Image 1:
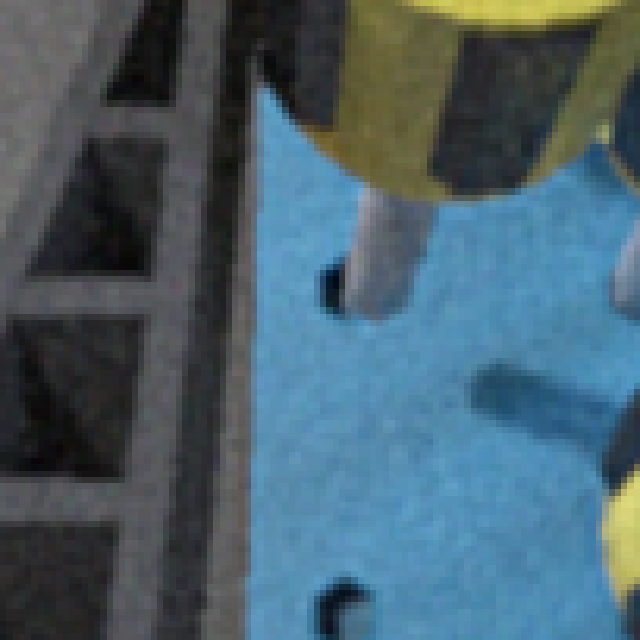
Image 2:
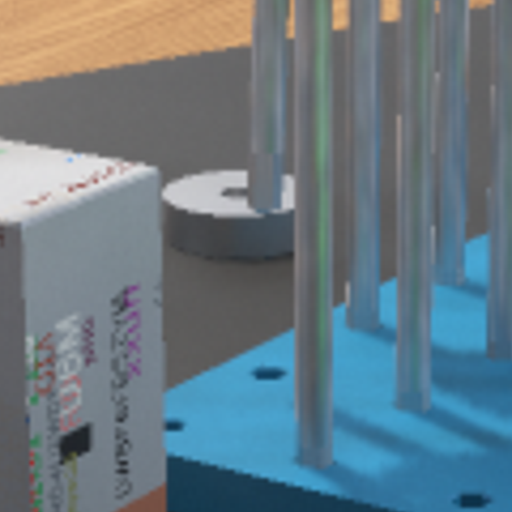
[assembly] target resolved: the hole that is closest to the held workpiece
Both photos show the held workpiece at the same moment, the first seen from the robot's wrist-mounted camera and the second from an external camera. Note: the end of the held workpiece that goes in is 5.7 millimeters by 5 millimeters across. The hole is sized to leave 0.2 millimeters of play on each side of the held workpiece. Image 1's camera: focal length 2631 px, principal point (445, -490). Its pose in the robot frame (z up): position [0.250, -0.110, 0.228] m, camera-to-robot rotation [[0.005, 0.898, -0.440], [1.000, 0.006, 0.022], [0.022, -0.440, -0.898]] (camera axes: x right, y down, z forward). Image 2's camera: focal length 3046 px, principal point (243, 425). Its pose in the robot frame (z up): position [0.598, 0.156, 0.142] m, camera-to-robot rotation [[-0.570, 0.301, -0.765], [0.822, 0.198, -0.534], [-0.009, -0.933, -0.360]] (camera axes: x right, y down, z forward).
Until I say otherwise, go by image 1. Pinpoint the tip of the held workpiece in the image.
(378, 291)
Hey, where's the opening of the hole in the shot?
(349, 289)
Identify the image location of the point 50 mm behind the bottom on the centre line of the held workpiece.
(411, 159)
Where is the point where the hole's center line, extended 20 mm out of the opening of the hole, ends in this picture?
(346, 250)
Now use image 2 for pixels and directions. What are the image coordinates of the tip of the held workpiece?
(264, 208)
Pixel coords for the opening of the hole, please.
(269, 372)
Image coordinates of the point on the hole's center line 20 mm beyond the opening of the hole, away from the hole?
(268, 257)
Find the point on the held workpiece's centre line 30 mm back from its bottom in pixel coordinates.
(270, 26)
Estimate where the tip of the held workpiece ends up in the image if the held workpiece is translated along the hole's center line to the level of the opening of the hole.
(265, 384)
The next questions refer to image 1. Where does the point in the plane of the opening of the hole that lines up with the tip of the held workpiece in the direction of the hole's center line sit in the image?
(378, 346)
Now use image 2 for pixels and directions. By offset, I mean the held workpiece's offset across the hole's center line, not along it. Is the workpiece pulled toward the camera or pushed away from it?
pulled
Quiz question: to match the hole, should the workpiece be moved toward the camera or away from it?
Away from it
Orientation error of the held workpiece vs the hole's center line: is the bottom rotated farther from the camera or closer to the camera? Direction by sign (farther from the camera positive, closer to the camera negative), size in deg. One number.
1
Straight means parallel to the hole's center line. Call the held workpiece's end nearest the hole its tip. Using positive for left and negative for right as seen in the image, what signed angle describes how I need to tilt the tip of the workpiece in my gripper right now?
-2°
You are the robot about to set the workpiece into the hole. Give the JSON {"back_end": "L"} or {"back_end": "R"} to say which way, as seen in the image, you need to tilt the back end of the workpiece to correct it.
{"back_end": "L"}
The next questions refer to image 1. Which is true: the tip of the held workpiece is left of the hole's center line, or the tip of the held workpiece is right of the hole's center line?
right
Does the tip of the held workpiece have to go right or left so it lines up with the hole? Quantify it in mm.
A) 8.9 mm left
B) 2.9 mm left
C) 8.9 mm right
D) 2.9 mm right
B
